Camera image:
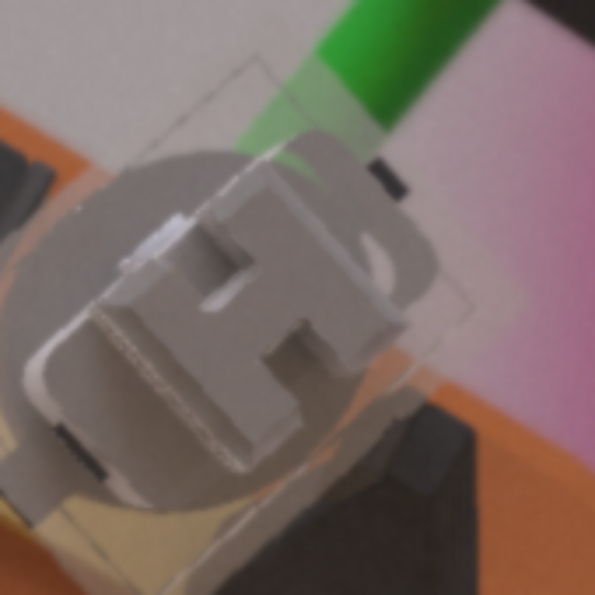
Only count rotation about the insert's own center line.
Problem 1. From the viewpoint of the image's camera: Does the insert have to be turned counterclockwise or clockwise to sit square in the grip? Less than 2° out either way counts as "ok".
Counterclockwise
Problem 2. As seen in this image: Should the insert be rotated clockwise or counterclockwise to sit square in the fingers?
Counterclockwise
